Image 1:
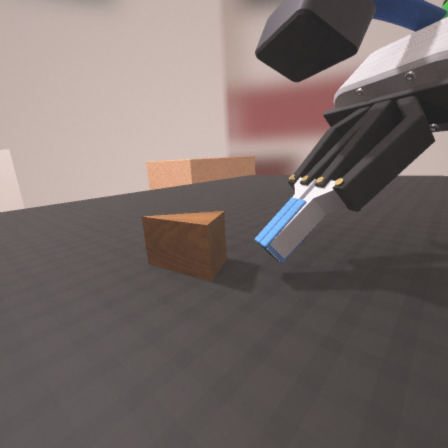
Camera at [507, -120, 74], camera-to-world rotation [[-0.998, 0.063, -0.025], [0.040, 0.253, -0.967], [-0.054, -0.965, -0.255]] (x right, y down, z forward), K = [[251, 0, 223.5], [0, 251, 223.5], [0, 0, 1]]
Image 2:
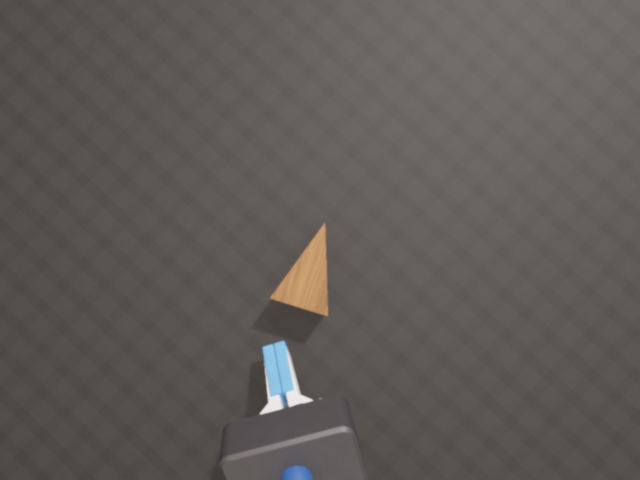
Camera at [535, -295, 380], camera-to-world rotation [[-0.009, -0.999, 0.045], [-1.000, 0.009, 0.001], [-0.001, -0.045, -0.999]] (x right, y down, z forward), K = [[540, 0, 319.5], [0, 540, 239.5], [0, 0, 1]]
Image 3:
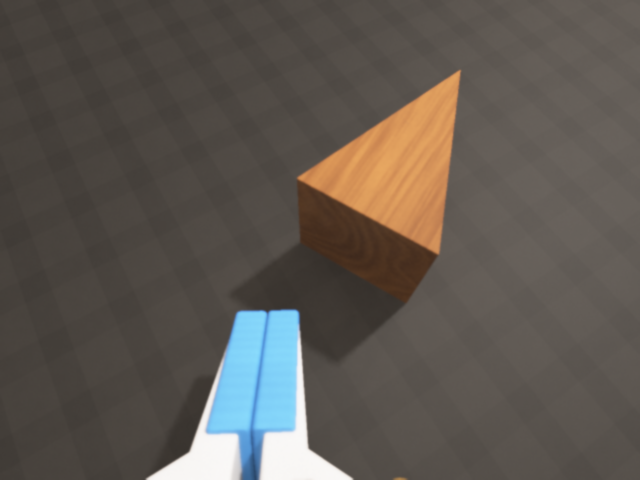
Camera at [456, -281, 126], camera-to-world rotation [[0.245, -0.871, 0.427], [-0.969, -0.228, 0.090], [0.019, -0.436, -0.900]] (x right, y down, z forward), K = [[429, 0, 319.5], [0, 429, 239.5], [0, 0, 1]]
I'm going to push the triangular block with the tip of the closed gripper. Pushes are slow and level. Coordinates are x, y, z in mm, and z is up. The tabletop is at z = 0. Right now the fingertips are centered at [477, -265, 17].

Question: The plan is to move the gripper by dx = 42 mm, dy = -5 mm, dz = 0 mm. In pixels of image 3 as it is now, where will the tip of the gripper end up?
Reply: [327, 206]

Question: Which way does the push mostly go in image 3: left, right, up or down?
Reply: up

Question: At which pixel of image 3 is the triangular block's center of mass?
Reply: [389, 198]

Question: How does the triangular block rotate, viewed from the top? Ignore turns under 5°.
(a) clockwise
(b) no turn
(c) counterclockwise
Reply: a

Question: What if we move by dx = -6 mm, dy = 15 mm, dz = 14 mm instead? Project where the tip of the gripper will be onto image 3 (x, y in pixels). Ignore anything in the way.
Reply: [188, 335]

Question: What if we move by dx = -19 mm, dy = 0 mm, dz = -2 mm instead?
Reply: [246, 420]

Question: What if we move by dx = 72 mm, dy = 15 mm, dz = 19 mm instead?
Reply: [287, 70]

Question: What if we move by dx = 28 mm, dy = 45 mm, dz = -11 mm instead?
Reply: [158, 225]
